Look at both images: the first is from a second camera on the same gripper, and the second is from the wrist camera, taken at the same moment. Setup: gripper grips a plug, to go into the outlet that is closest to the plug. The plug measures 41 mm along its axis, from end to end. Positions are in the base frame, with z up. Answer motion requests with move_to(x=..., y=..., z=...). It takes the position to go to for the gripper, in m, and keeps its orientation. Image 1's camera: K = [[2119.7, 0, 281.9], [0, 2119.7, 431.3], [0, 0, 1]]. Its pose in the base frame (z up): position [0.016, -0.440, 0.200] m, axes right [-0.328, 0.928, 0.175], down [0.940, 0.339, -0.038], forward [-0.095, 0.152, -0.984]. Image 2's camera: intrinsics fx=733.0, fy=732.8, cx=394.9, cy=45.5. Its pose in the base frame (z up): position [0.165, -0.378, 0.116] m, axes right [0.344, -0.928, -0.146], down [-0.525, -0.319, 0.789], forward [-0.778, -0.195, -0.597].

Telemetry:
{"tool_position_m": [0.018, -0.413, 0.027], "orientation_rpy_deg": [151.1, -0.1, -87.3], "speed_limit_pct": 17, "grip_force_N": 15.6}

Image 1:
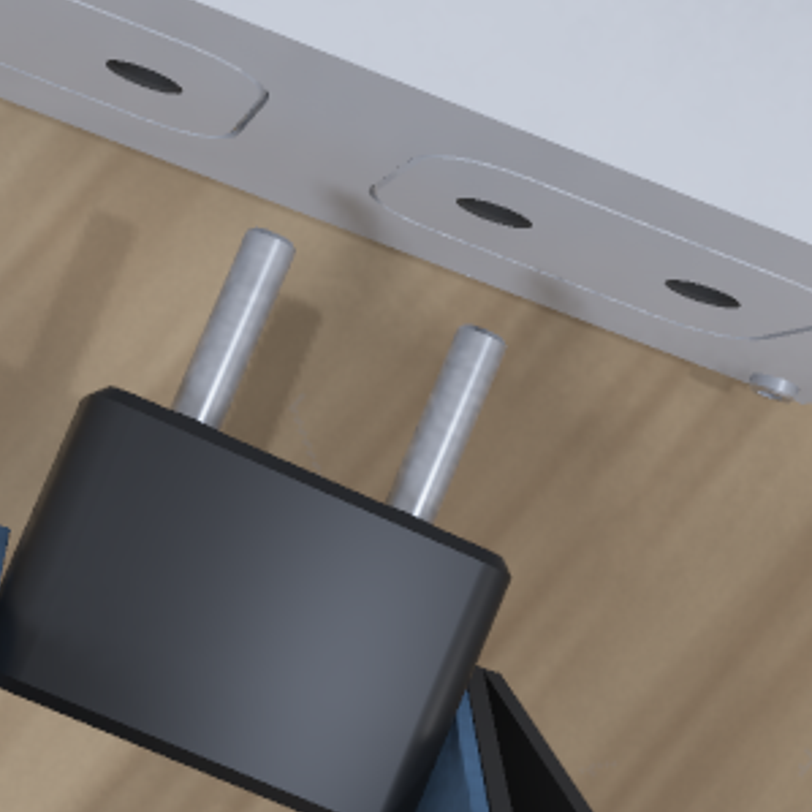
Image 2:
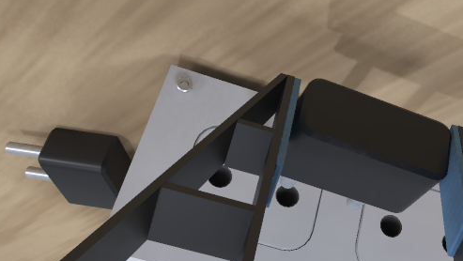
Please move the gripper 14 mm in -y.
move_to(x=0.018, y=-0.427, z=0.027)
